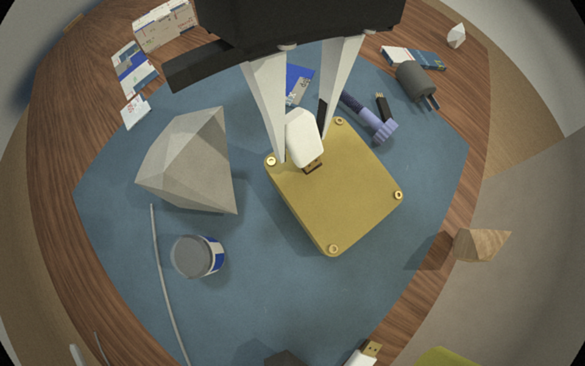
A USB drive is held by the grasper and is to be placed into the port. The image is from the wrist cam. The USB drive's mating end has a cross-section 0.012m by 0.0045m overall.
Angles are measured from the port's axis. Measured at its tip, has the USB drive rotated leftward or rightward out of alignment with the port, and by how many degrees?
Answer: Rightward, 19°
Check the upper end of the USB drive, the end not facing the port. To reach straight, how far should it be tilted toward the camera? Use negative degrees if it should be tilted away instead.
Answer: 2°
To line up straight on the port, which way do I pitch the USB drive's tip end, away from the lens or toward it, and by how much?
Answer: Away from the lens, 2°
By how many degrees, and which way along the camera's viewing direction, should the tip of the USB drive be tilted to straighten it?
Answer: 2° away from the camera
